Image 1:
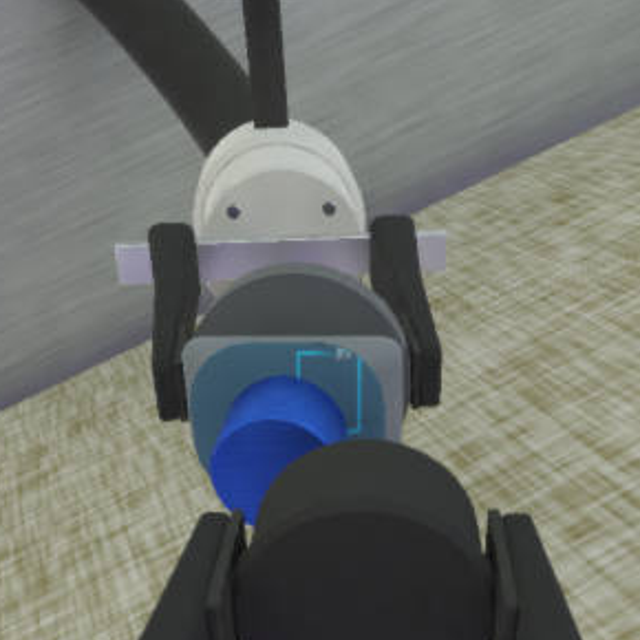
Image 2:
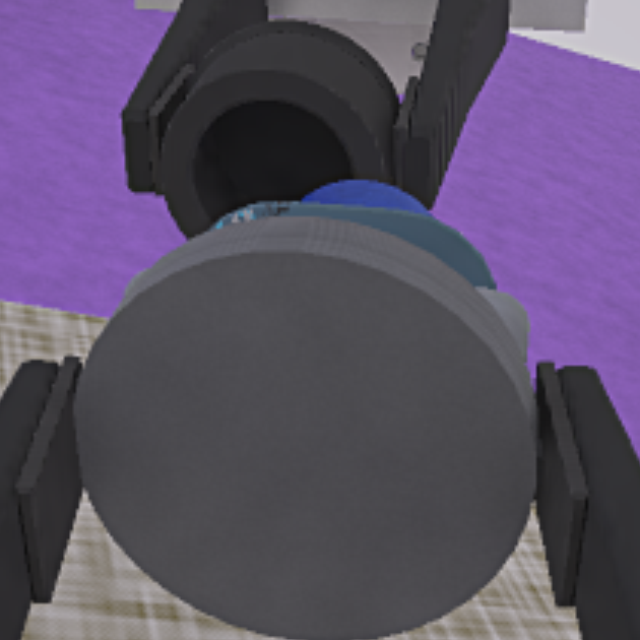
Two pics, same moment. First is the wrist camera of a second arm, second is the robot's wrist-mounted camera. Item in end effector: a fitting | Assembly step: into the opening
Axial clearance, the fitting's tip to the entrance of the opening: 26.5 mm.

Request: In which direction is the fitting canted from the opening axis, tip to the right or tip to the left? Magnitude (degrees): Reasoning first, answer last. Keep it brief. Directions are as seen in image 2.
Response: Tip at [363, 259]
50 mm back along its center line: [312, 425]
If it were straight, that would be at [318, 426]
The difference has a component of 6.2 px to the left
At about 7.8 px/mm, that's 6.2 / 7.8 = 0.8 mm
Its rear end leans asin(0.8 / 50) = 1° that way, so its tip points to the right
Final answer: right, 1°
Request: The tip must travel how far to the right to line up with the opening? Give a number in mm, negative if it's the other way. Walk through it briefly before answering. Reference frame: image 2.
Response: Tip at [363, 259], opening at [271, 181]
Gap along the axis ≈ 26.5 mm
Pushed straight in, it lands at [381, 195]
Its miss has a component of 107.2 px to the right
Scale that way ≈ 5.64 px/mm
Offset = 107.2 / 5.64 = 19.0 mm
Final answer: -19.0
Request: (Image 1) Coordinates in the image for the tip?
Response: [275, 477]
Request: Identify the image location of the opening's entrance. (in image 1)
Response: [366, 539]
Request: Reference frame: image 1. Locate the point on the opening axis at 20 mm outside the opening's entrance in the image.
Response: [368, 487]
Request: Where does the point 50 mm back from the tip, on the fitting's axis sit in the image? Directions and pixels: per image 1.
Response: [298, 385]
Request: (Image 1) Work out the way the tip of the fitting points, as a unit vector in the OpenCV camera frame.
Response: [-0.04, 0.54, -0.84]
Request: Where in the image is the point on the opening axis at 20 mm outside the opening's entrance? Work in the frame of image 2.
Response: [250, 227]
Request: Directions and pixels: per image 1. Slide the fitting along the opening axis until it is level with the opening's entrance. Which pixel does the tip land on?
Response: [260, 544]
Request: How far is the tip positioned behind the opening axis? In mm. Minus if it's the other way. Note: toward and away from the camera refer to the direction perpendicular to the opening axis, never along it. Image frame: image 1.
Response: 4.2
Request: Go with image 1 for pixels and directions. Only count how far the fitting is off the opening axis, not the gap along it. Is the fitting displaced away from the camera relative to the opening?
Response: Yes
